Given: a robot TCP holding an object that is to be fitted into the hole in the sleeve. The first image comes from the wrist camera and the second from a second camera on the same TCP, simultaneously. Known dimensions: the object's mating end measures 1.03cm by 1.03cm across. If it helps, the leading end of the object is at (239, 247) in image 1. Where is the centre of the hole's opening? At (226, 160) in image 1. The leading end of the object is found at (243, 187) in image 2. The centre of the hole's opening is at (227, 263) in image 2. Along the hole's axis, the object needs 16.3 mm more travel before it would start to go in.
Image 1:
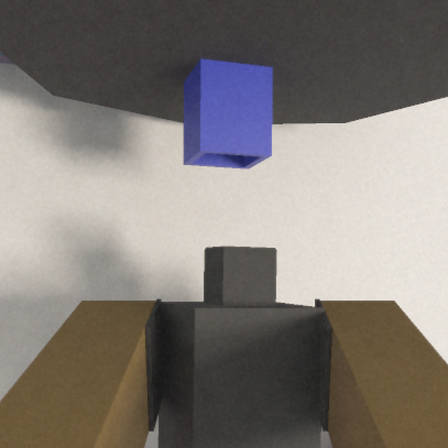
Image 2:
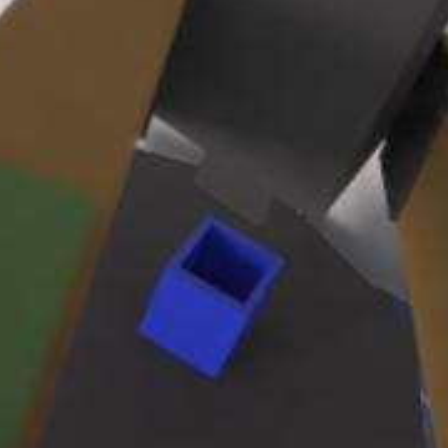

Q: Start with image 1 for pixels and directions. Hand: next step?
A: Swing the object's tail end 2 deg closer to the camera, pivoting on its tip. Roll it 5 deg counterclockwise, as seen from its tail end. Move the object 3 mm left and 1 mm farther from the camera. Then slide it straight in.
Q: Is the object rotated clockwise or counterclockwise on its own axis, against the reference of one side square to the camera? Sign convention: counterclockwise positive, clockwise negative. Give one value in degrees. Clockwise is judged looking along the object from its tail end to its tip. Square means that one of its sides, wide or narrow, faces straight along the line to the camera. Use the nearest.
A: -22
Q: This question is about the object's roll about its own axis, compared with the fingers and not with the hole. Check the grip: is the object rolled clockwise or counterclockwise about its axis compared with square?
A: Clockwise
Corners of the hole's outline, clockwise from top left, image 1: (191, 164), (205, 152), (262, 156), (244, 167)
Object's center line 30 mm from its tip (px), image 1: (236, 408)
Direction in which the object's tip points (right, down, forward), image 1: [0.02, -1.00, -0.04]
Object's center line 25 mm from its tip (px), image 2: (314, 37)
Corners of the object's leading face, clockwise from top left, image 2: (194, 184), (230, 150), (290, 189), (257, 226)
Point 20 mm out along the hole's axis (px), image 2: (273, 167)
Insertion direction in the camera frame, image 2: [-0.34, 0.79, 0.51]
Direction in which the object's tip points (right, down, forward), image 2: [-0.36, 0.81, 0.47]
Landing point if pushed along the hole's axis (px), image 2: (207, 264)
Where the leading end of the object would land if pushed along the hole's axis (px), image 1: (240, 159)
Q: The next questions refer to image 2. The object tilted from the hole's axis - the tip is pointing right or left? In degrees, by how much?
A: 0 deg
